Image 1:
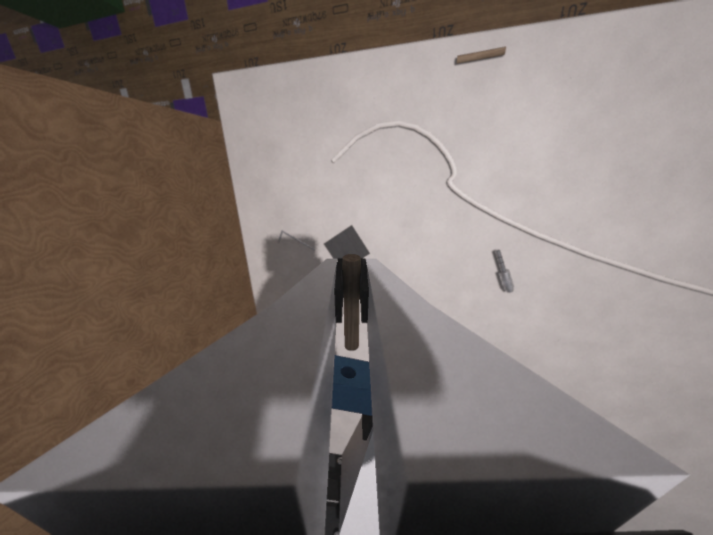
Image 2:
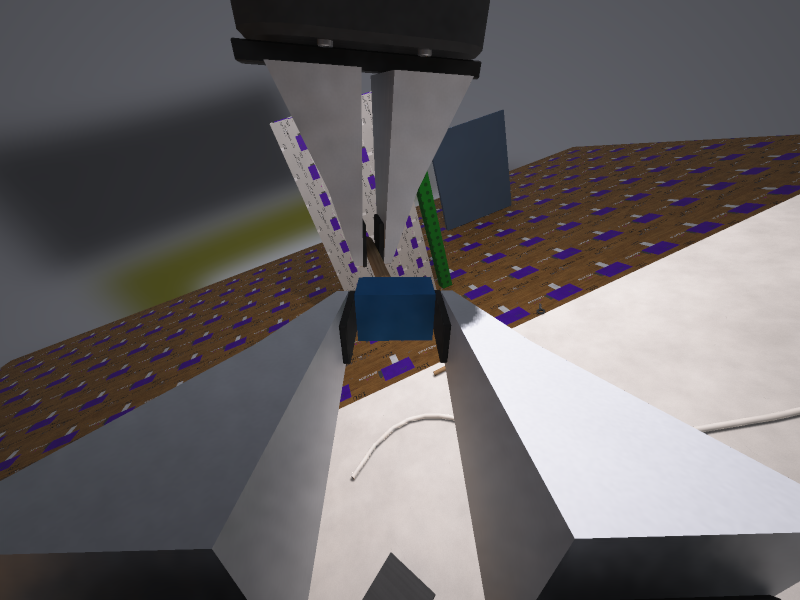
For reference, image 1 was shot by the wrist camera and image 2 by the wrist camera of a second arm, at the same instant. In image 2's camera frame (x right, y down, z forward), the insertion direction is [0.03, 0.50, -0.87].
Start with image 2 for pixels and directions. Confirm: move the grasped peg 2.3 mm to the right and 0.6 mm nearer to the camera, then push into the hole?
Not yet. Swing the grasped peg's rear end 15° to the right and 6° further from the camera, pivoting on its tip. Then make that move, and push it straight in.
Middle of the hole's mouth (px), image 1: (348,372)
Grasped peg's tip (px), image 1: (351,345)
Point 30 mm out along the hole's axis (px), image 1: (364,322)
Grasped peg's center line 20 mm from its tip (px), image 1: (351,311)
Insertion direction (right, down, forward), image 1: [-0.26, 0.89, 0.38]
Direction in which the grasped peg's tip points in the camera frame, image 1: [-0.01, 0.87, 0.50]
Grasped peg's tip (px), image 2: (385,281)
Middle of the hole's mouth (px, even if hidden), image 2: (389,296)
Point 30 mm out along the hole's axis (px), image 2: (390,269)
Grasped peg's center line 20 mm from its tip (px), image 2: (376,262)
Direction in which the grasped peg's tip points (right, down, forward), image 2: [0.27, 0.57, -0.77]
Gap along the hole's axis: 15.7 mm
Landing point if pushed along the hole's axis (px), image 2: (384,297)
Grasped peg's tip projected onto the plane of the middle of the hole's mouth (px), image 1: (343,370)

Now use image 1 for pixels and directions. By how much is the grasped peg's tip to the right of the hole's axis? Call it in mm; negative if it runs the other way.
-2.4
